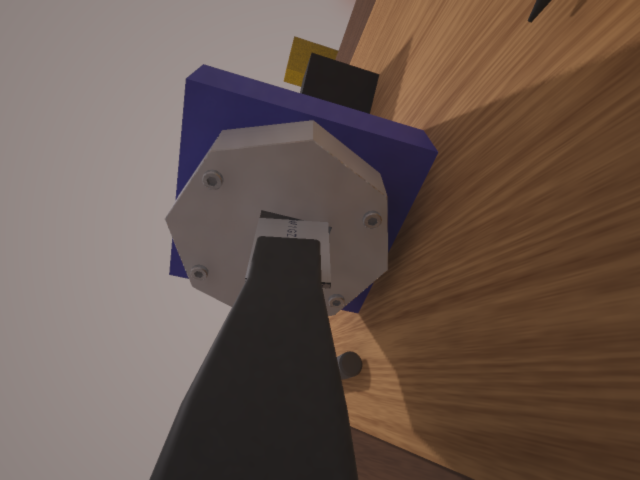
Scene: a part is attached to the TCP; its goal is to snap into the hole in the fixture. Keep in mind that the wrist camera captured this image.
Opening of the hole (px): [296, 222]
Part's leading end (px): [293, 222]
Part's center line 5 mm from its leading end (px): [292, 230]
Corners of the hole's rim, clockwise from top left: [261, 209], [332, 227], [329, 234], [259, 218]
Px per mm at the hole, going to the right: 2.9
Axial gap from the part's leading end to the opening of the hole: 0 mm
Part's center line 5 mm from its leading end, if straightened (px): [292, 230]
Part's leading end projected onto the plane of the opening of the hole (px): [293, 222]
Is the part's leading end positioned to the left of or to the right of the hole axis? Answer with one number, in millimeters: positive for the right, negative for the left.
-1
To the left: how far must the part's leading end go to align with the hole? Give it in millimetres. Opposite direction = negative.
-1
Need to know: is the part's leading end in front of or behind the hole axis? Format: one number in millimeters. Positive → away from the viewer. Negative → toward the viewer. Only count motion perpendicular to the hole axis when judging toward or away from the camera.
0
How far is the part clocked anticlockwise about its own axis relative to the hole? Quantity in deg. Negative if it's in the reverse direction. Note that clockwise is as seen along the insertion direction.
12
